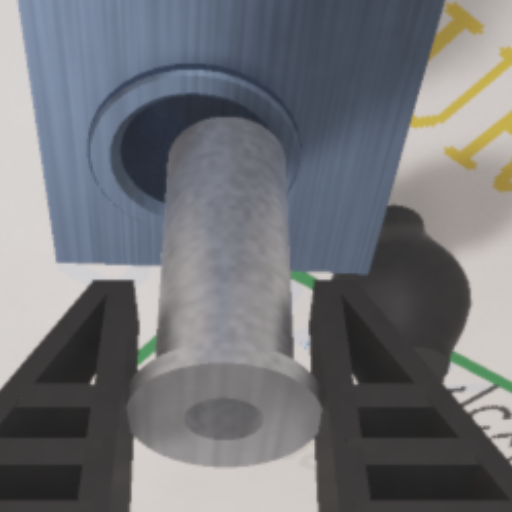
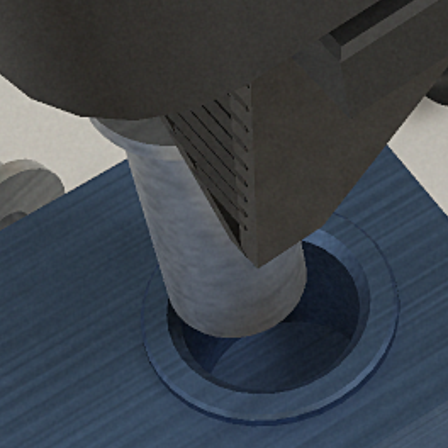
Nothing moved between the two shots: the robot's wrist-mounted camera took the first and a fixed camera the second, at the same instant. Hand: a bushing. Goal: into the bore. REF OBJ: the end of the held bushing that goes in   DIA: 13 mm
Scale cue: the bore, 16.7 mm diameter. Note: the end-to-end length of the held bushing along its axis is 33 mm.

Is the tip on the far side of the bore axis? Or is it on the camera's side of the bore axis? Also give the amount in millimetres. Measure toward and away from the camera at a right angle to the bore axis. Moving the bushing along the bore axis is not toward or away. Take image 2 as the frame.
3 mm to the far side
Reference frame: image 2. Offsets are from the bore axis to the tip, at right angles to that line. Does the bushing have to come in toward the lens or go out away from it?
in
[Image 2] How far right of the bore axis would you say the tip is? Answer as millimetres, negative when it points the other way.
-2
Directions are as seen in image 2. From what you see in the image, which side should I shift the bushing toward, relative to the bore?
The right
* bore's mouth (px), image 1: [194, 162]
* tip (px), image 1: [226, 163]
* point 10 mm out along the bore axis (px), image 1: [192, 226]
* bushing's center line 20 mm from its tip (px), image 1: [225, 303]
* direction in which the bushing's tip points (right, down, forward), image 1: [0.01, -0.81, 0.58]
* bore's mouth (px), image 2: [268, 305]
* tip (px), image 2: [236, 277]
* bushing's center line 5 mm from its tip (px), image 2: [229, 248]
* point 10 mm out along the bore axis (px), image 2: [253, 245]
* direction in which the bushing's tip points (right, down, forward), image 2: [0.06, 0.51, 0.86]
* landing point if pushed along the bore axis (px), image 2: [238, 285]
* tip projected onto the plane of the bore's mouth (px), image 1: [226, 156]
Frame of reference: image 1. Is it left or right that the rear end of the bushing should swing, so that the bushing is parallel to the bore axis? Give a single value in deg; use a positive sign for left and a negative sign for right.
-1
